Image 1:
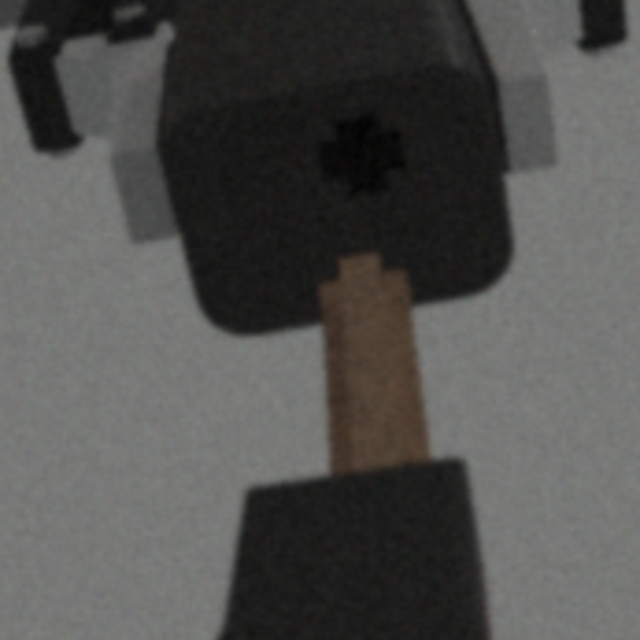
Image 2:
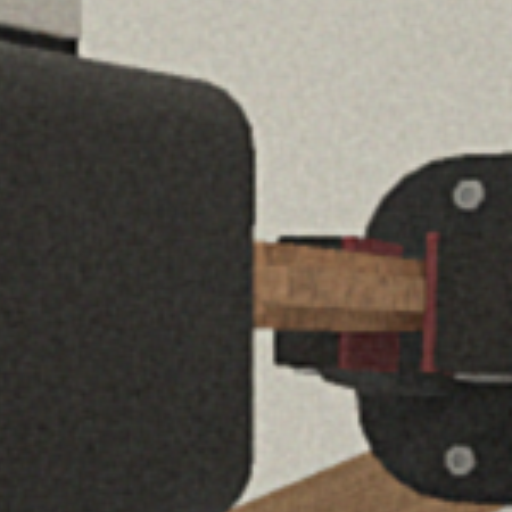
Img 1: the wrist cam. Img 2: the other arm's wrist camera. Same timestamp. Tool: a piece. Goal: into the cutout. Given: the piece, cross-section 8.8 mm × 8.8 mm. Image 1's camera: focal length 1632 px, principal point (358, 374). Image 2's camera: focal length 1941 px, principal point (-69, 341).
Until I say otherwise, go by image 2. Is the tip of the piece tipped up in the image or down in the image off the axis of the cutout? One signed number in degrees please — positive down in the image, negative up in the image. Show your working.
Tip at (243, 285)
50 mm back along its center line: (390, 295)
If it were straight, that would be at (416, 282)
The difference has a component of 12.7 px down in the image
At about 8.21 px/mm, that's 12.7 / 8.21 = 1.5 mm
Its tail end leans asin(1.5 / 50) = 2° that way, so its tip points up in the image
Final answer: -2

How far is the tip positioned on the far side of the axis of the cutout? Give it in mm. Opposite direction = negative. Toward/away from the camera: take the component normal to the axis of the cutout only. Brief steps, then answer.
Image 2: tip at (243, 285), cutout at (166, 264)
Image 1: tip at (365, 290), cutout at (361, 156)
Let g be the gap along the axis, d the offset away from image 2's camera, and s the offset downward in image 2
s ≈ 2.0 mm
In image 2 it looks 7.7 mm out along the axis: 0.45 g - 0.89 d + 0.01 s = 7.7
In image 1 it looks 13.5 mm out along the axis: 0.39 g + 0.92 d + 0.01 s = 13.5
Solving: g = 25.0 mm, d = 4.0 mm
Final answer: 4.0

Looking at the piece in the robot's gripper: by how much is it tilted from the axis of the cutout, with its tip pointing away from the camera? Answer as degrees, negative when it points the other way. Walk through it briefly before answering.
Tip at (243, 285)
50 mm back along its center line: (390, 295)
If it were straight, that would be at (416, 282)
The difference has a component of 25.2 px farther from the camera
At about 7.94 px/mm, that's 25.2 / 7.94 = 3.2 mm
Its tail end leans asin(3.2 / 50) = 4° that way, so its tip points closer to the camera
Final answer: -4

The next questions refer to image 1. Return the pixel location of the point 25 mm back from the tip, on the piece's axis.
(379, 433)

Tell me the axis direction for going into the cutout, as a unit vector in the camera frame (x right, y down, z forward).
[-0.06, -0.50, 0.86]

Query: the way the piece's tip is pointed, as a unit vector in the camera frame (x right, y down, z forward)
[-0.05, -0.56, 0.83]

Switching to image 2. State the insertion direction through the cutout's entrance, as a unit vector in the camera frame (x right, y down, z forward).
[-0.55, 0.03, -0.83]

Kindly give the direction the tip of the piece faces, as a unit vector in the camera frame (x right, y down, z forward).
[-0.50, 0.00, -0.87]

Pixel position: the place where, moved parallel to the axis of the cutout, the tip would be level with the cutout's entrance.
(125, 286)

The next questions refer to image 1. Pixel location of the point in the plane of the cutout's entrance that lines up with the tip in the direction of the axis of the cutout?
(350, 191)

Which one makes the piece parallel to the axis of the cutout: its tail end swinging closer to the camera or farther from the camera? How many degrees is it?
closer, 4°
